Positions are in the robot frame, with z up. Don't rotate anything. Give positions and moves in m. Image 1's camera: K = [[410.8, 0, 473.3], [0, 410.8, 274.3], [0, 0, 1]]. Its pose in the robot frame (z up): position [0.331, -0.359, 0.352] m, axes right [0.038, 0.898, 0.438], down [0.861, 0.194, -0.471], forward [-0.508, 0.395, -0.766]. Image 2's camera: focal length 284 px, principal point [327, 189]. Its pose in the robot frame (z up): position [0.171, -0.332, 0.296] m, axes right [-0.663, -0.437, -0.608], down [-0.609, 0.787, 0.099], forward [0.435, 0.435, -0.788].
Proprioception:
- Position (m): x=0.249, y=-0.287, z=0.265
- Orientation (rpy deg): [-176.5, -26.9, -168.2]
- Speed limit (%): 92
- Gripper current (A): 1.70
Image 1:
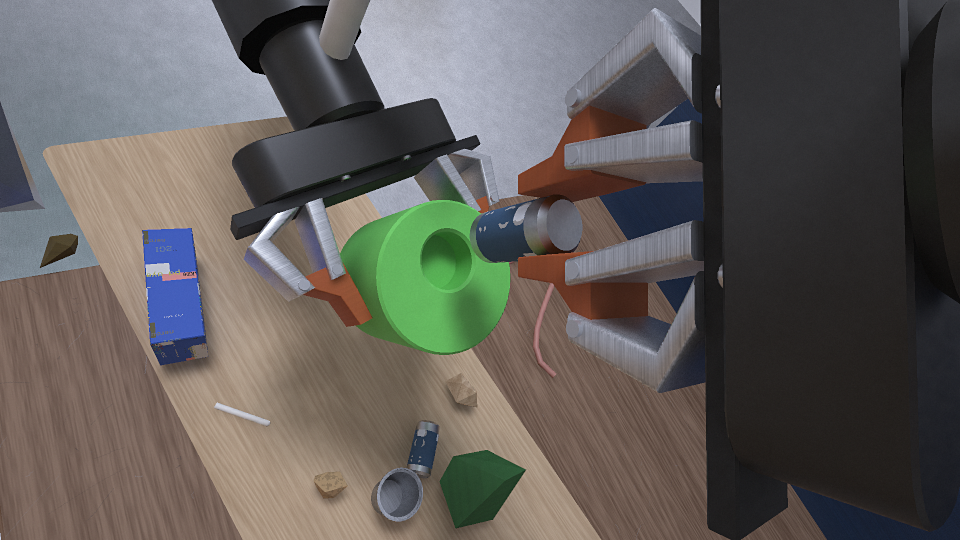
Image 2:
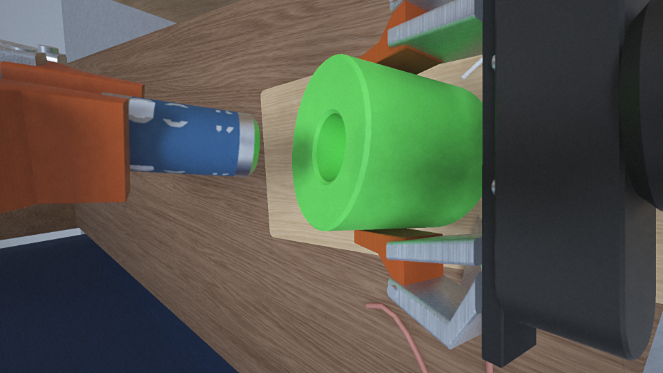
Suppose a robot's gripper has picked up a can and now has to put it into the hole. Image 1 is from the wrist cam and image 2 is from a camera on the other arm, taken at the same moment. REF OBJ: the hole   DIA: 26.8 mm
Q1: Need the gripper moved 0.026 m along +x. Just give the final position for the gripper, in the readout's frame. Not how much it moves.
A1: x=0.275, y=-0.287, z=0.265

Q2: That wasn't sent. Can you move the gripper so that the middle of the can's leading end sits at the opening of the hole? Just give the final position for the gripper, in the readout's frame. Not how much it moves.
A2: x=0.243, y=-0.291, z=0.235
